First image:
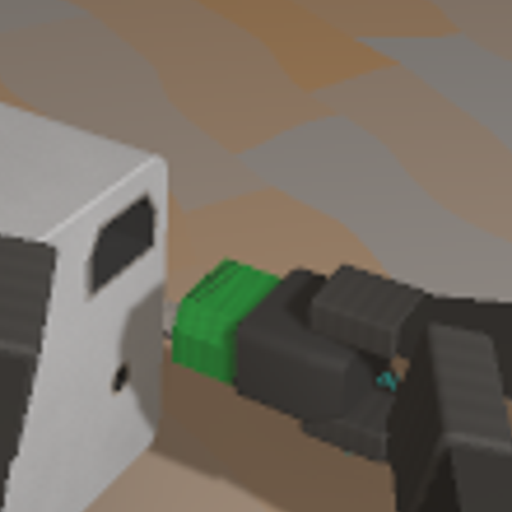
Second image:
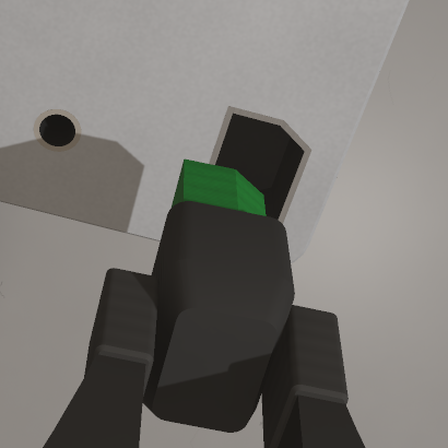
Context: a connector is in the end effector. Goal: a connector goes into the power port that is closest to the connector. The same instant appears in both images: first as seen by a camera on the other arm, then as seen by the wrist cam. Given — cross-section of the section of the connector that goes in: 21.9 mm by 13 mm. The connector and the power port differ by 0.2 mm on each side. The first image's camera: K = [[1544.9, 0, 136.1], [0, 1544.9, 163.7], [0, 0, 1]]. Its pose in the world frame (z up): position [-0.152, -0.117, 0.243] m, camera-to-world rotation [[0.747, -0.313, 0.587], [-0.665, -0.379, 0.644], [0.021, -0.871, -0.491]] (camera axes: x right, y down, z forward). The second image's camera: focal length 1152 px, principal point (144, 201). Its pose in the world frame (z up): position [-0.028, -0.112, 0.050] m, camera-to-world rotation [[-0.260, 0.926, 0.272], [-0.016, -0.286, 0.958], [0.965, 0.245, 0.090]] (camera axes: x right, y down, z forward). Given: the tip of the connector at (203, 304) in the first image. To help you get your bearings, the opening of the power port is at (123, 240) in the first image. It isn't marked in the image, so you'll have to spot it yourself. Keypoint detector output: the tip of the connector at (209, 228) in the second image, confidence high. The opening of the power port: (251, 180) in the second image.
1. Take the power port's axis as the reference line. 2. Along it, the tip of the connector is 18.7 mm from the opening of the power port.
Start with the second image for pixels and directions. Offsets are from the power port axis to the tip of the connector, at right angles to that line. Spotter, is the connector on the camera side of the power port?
Yes
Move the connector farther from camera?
Yes
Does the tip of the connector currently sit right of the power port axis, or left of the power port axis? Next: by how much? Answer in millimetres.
6.9 mm left
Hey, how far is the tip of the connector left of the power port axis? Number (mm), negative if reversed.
+6.9
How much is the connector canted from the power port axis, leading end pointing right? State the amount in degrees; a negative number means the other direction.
-1
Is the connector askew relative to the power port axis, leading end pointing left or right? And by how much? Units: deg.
1 deg left
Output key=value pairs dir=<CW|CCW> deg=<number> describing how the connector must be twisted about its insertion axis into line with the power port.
dir=CW deg=3
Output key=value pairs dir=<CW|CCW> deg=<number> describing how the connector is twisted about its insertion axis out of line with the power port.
dir=CCW deg=3
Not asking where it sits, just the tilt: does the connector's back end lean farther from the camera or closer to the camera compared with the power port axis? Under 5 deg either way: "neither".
neither
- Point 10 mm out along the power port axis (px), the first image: (166, 256)
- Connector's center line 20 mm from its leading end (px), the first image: (295, 339)
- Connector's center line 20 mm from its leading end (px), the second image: (211, 304)
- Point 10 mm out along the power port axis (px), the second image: (253, 211)
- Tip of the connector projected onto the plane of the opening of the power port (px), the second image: (209, 168)
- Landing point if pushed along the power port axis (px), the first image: (121, 273)
